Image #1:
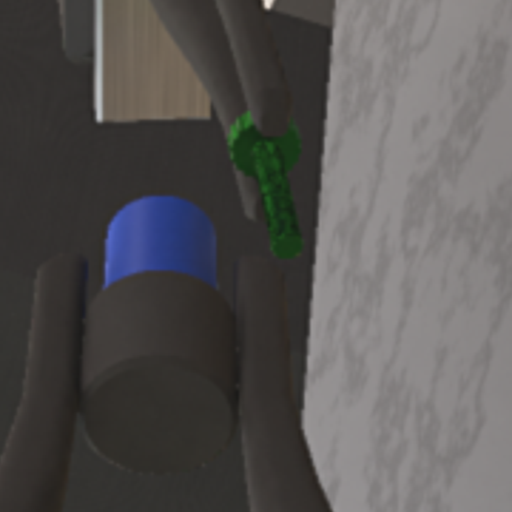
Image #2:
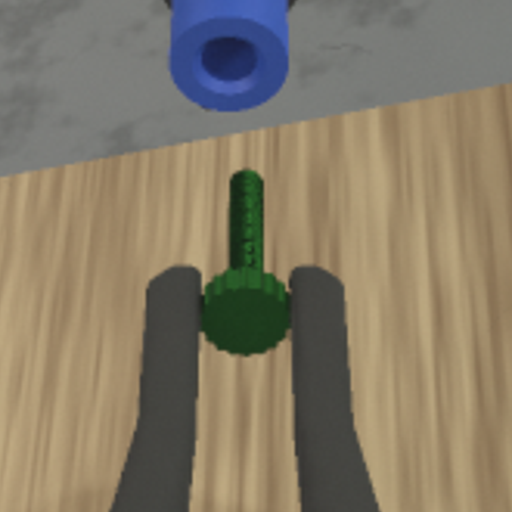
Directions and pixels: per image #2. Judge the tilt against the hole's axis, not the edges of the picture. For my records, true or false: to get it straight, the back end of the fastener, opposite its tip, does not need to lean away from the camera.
False

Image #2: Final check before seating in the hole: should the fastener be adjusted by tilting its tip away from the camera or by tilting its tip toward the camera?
It should be adjusted by tilting its tip 5° toward the camera.

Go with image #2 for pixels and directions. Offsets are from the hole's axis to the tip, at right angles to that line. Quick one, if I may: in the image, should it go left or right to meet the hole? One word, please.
left

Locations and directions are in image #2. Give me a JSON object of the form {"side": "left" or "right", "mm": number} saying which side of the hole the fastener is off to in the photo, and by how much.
{"side": "right", "mm": 2}

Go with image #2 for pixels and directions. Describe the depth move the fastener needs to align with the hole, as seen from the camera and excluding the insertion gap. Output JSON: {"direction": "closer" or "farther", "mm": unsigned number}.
{"direction": "closer", "mm": 12}

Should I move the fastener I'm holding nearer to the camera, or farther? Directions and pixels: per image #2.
I should move it nearer.
